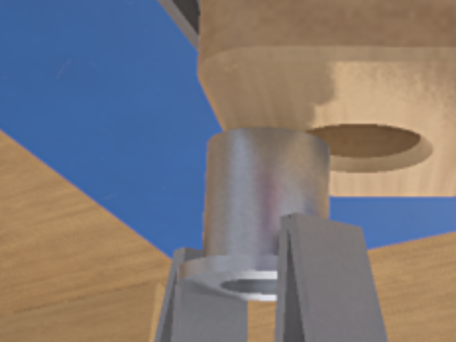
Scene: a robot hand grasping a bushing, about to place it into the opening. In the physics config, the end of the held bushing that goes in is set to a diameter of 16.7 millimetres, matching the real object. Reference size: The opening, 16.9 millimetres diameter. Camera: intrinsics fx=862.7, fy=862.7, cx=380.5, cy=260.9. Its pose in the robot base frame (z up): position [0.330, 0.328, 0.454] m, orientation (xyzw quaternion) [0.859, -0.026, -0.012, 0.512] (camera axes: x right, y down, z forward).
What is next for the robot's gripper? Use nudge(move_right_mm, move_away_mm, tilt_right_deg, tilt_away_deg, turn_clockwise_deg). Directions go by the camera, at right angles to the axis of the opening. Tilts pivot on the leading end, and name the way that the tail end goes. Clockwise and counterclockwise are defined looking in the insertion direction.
nudge(12.4, 0.3, 0, 0, 0)

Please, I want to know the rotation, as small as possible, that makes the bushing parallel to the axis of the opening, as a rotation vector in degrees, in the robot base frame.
[0, 0, 0]

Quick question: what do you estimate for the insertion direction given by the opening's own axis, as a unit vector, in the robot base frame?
[0.02, 0.28, -0.96]

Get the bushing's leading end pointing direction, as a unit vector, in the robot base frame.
[0.03, 0.29, -0.96]
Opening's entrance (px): (360, 150)
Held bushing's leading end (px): (269, 148)
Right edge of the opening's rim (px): (420, 151)
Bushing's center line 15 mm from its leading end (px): (265, 255)
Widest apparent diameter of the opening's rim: 122 px
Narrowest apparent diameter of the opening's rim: 41 px
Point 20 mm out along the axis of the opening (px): (359, 292)
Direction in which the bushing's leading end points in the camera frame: [0.01, -0.98, 0.20]
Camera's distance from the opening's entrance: 12.0 cm

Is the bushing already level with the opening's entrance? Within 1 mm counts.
Yes
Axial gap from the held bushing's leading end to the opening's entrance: 0.2 mm
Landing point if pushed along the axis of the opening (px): (269, 147)
